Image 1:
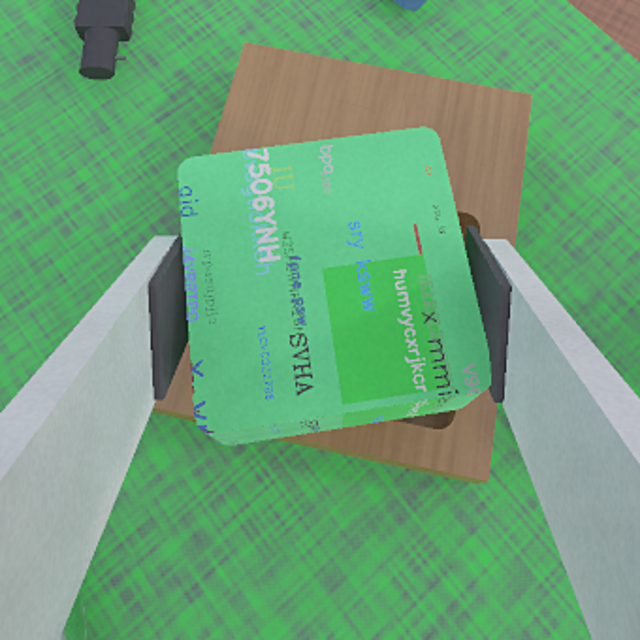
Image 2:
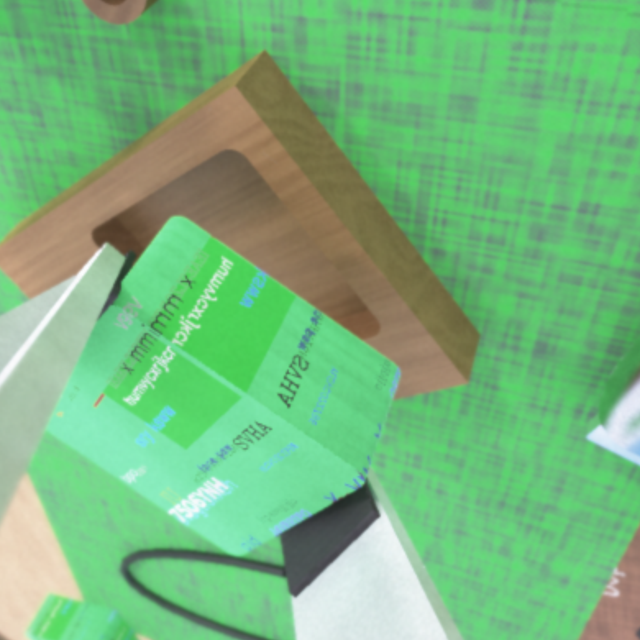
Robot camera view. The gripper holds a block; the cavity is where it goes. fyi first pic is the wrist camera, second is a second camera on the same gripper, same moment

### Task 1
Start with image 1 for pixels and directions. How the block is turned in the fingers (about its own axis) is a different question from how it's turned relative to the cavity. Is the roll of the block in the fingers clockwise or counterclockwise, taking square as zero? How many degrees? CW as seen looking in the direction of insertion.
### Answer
9° counterclockwise
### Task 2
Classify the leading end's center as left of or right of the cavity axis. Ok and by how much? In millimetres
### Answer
7.2 mm left
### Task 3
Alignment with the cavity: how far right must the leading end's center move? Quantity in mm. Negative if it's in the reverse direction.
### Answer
7.2
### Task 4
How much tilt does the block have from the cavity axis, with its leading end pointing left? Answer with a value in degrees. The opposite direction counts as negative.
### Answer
0
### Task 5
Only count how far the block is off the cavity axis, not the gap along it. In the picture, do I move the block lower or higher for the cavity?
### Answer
Move it higher in the picture.
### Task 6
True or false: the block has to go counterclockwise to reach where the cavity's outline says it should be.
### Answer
False.
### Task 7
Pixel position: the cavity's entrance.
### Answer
(358, 295)
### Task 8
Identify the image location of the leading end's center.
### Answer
(327, 300)
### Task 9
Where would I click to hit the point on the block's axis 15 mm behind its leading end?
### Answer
(327, 279)
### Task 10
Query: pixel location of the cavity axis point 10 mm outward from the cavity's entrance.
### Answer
(360, 283)
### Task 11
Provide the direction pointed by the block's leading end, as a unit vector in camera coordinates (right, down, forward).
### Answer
[-0.01, 0.42, 0.91]
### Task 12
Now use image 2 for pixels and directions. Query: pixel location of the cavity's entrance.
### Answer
(227, 280)
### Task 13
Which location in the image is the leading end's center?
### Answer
(232, 355)
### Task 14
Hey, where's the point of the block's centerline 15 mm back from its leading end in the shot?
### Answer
(200, 413)
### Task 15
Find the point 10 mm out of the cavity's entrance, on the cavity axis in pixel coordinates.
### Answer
(209, 310)
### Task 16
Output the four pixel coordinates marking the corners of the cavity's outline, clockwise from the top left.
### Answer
(85, 233), (234, 142), (387, 332), (222, 381)
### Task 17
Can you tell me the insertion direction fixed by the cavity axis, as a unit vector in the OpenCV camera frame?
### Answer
[0.40, -0.63, 0.66]
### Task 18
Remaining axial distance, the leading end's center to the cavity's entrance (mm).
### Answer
20.6 mm
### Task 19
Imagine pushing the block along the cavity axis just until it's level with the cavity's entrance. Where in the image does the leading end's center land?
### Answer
(269, 288)
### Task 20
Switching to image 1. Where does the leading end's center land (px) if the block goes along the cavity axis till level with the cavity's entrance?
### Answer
(327, 324)
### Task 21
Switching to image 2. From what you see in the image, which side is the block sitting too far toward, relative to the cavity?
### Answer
The right
